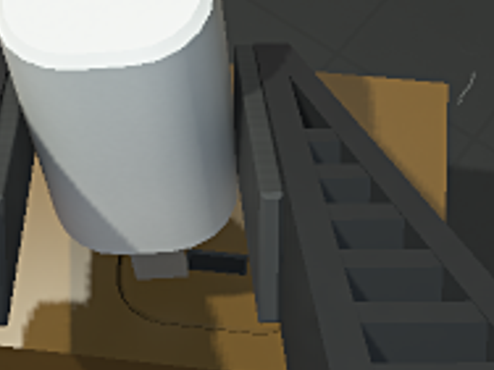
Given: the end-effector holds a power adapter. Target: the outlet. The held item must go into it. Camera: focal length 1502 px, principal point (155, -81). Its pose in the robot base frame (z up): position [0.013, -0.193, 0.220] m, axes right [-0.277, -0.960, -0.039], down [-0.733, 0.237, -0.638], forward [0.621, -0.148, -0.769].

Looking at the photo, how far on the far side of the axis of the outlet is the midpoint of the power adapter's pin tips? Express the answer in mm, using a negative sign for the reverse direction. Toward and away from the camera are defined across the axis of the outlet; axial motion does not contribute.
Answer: -3.3
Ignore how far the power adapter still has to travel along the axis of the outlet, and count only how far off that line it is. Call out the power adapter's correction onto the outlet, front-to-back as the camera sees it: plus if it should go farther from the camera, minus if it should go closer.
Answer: +3.3 mm
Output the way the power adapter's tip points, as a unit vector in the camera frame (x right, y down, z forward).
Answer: [0.11, 0.64, 0.76]
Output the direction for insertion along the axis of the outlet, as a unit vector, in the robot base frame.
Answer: [0.00, 0.00, -1.00]
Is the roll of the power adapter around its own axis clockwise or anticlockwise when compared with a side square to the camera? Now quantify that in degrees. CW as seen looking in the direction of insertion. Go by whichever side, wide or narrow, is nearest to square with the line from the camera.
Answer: clockwise, 10 degrees
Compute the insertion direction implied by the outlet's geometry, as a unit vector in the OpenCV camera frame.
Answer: [0.04, 0.64, 0.77]
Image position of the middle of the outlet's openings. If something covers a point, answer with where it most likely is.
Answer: (222, 216)
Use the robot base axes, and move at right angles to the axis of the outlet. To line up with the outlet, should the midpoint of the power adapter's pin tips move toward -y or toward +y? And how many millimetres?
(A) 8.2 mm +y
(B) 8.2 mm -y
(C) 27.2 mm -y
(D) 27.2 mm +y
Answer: B
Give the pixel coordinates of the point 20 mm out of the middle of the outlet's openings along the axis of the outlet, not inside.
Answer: (221, 134)
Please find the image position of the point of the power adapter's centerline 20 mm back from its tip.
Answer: (143, 141)
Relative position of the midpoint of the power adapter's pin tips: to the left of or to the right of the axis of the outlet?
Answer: left
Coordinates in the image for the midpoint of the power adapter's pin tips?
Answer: (162, 227)
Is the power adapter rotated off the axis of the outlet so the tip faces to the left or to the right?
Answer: right
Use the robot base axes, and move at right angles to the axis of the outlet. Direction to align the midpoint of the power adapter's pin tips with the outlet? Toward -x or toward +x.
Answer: +x
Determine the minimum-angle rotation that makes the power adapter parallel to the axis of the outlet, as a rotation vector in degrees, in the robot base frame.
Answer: [4, -2, 0]
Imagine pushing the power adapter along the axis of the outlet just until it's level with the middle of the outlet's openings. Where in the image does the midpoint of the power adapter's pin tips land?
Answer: (163, 242)
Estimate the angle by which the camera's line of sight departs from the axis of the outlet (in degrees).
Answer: 28 degrees
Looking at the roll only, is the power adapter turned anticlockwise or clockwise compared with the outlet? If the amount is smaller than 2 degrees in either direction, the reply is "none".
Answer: anticlockwise
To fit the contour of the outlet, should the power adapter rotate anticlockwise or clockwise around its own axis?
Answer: clockwise
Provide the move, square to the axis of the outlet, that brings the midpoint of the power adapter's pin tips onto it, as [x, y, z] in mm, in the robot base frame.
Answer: [1.3, -8.2, 0.0]
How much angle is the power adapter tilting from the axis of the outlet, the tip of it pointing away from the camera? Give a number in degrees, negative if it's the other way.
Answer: -1
